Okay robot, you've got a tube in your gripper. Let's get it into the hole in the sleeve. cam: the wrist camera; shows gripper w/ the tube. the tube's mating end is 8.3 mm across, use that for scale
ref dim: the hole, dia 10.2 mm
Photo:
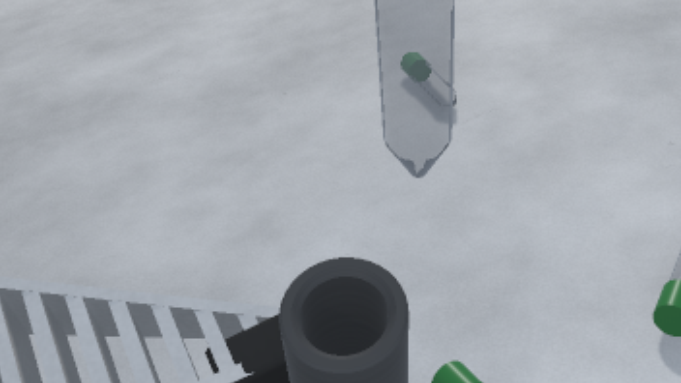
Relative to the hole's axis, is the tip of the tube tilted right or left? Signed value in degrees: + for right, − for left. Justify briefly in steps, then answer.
Tip at (418, 171)
20 mm back along its center line: (416, 61)
If it were straight, that would be at (421, 59)
The difference has a component of 5.2 px left
At about 9.01 px/mm, that's 5.2 / 9.01 = 0.6 mm
Its tail end leans asin(0.6 / 20) = 2° that way, so its tip points right
=> 2

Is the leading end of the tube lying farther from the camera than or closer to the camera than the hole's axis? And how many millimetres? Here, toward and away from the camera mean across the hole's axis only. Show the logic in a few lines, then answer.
Tip at (418, 171), hole at (343, 310)
Gap along the axis ≈ 2.6 mm
Pushed straight in, it lands at (418, 183)
Its miss has a component of 124.3 px farther from the camera
Scale that way ≈ 6.92 px/mm
Offset = 124.3 / 6.92 = 18.0 mm
=> farther, 18.0 mm

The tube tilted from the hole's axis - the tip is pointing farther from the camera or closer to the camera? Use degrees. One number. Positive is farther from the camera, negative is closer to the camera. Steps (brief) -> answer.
If it were straight, the tube would be seen about 38° from end-on
It's seen about 37° from end-on
Its tail end leans 38 - 37 = 1° closer to the camera, so its tip points farther from the camera
=> 1
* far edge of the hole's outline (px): (344, 272)
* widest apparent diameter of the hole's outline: 89 px
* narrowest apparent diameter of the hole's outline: 78 px
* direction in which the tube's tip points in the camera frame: [0.01, 0.67, 0.74]
